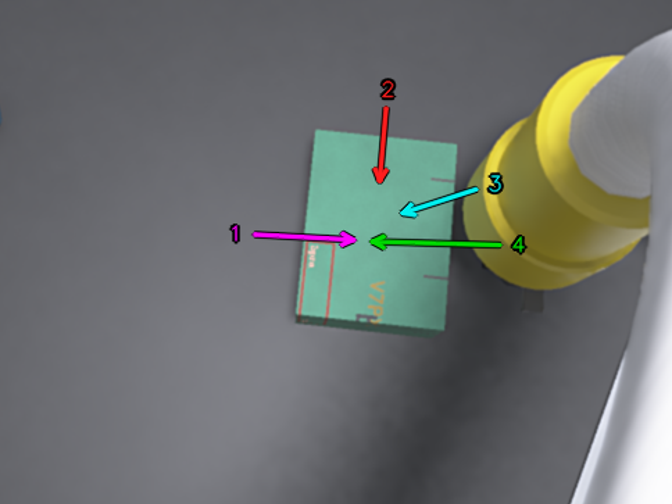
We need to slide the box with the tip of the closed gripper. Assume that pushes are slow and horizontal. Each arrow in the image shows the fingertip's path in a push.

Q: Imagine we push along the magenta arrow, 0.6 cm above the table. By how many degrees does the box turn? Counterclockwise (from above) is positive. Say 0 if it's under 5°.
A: 0
